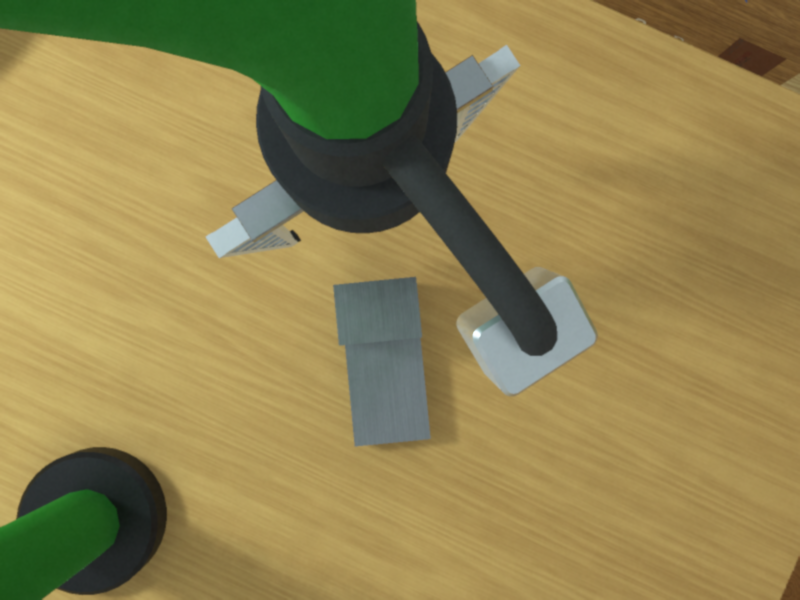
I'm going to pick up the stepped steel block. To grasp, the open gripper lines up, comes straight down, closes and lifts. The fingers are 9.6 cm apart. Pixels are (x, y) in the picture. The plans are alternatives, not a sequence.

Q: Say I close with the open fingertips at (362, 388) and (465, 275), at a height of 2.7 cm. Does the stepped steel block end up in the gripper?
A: No.

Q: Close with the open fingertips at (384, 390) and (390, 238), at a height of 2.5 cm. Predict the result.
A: It's held firmly, and lifts cleanly.

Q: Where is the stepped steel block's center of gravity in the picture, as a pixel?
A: (382, 340)

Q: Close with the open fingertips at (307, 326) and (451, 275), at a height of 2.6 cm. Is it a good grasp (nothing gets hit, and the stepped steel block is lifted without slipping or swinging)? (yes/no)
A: no

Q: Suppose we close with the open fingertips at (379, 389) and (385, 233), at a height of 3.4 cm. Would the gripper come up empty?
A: No.

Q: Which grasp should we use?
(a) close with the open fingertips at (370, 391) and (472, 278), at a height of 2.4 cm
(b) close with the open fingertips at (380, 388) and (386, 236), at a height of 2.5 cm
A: (b)
